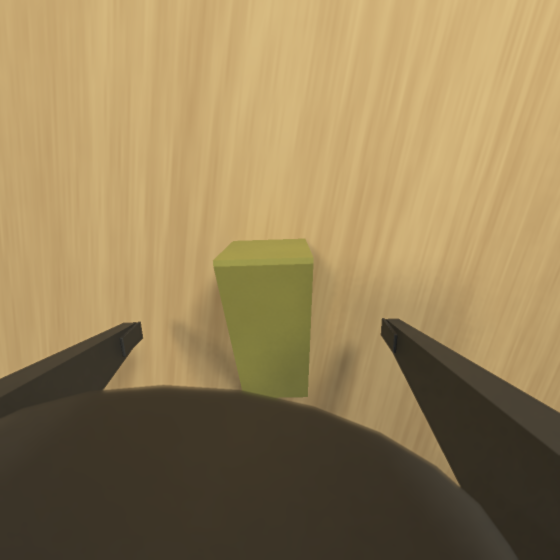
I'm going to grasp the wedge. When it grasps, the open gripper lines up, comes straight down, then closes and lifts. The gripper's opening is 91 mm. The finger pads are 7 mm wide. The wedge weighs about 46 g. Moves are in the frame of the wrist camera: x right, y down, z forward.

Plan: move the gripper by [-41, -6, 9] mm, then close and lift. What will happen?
A finger hits the wedge on the way in.

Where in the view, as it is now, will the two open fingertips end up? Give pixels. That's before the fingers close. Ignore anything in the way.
[52, 312] and [272, 309]

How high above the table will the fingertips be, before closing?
14 mm
